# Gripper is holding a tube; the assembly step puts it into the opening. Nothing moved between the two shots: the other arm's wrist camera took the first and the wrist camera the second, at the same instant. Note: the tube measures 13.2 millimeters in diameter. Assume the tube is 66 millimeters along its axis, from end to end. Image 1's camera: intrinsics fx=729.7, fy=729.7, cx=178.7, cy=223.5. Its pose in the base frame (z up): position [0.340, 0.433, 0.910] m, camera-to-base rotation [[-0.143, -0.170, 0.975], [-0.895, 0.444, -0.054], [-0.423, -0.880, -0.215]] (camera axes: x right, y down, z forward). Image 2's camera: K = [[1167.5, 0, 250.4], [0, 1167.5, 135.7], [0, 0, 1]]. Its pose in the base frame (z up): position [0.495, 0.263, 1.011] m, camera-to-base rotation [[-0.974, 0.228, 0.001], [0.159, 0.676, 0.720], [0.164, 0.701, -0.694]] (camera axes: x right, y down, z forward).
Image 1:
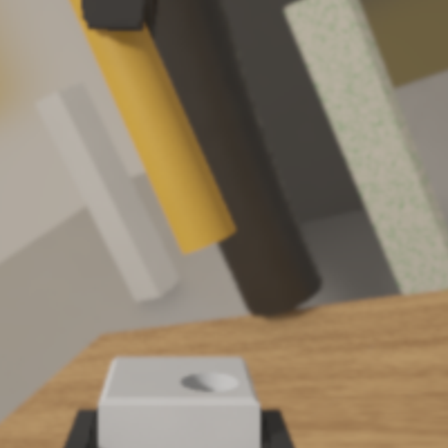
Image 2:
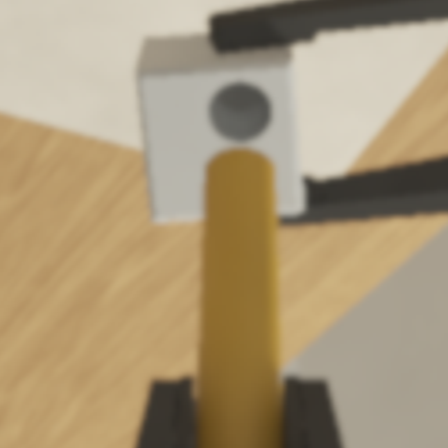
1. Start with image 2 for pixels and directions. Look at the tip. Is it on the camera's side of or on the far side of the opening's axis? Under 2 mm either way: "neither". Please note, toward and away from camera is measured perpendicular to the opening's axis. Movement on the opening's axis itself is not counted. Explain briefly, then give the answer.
Image 2: tip at (240, 172), opening at (240, 112)
Image 1: tip at (209, 242), opening at (209, 382)
Let g be the gap along the axis, d the offset away from image 2's camera, and s the offset to the right in image 2
s ≈ 0.0 mm
In image 2 it looks 10.8 mm out along the axis: 0.33 g + 0.94 d = 10.8
In image 1 it looks 30.8 mm out along the axis: 0.95 g + 0.01 d - 0.31 s = 30.8
Solving: g = 32.4 mm, d = 0.1 mm
Answer: neither

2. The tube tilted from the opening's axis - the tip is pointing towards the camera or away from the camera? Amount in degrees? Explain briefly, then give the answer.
Tip at (240, 172)
50 mm back along its center line: (239, 412)
If it were straight, that would be at (239, 306)
The difference has a component of 121.5 px away from the camera
At about 5.95 px/mm, that's 121.5 / 5.95 = 20.4 mm
Its back end leans asin(20.4 / 50) = 24° that way, so its tip points towards the camera
Answer: 24° towards

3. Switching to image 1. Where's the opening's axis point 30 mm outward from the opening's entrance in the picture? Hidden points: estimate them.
(209, 252)

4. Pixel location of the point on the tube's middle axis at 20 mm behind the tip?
(173, 160)

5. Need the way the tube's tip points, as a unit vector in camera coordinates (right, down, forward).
[0.41, 0.91, 0.06]

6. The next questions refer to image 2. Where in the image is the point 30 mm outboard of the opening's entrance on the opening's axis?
(240, 166)

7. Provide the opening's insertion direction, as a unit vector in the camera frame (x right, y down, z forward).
[-0.01, -0.35, 0.94]

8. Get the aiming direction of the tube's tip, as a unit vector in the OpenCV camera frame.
[0.00, -0.70, 0.71]

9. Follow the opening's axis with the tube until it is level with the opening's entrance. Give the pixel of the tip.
(240, 113)

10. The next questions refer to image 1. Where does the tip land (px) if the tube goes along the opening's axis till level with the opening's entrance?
(208, 381)

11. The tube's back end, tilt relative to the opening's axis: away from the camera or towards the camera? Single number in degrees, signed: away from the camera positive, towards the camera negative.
1

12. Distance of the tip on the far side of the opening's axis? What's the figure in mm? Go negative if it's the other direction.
0.0
